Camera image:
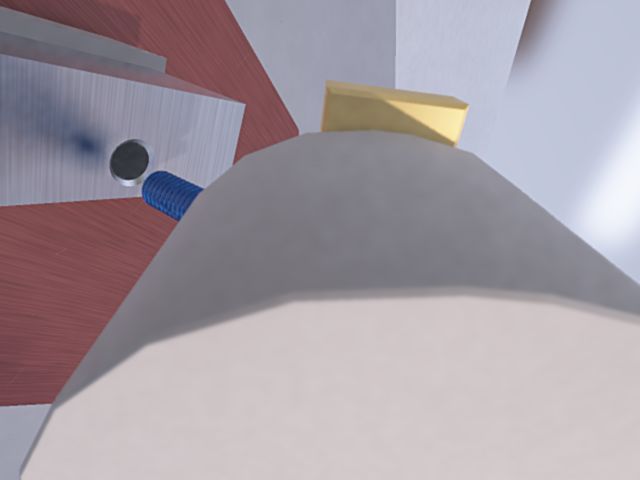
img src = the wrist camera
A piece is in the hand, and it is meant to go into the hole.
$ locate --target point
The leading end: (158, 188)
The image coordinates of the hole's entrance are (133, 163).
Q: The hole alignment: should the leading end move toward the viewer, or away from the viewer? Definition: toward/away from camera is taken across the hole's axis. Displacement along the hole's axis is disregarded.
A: Away
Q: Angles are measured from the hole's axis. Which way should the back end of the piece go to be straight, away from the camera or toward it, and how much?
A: Away from the camera, 2.6 degrees.
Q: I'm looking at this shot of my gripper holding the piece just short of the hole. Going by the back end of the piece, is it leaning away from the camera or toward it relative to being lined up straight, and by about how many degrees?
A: Toward the camera, 2.6°
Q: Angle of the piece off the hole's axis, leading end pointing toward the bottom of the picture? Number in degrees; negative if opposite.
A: +2.8
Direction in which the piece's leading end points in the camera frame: [-0.81, -0.37, 0.46]
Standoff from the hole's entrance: 24 mm
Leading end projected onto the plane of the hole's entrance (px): (124, 168)
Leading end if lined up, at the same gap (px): (167, 182)
